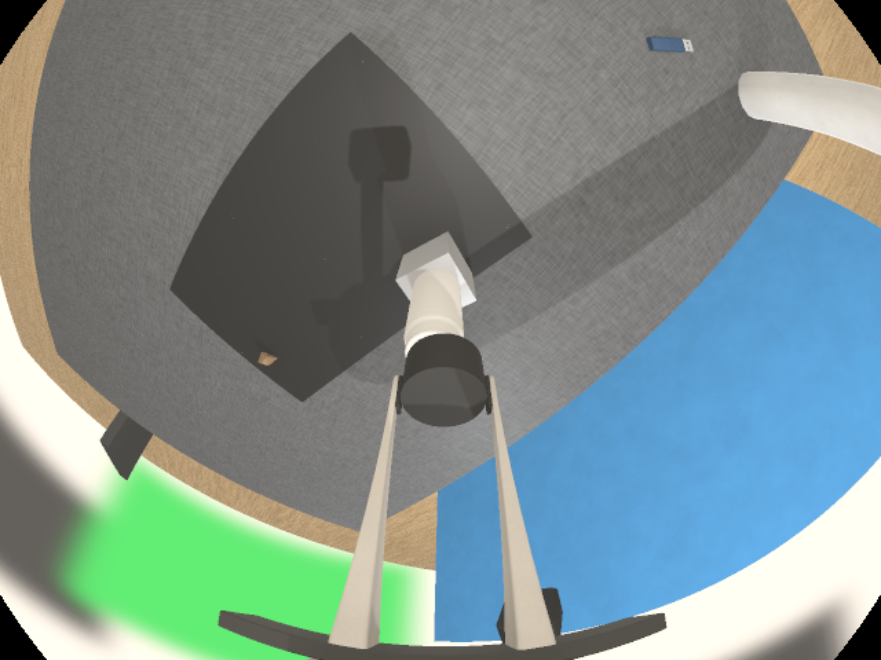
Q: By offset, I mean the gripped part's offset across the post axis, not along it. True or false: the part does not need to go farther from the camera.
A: False
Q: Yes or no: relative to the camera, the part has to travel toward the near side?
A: No
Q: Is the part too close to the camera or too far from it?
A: Too close
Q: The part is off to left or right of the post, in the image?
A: Right
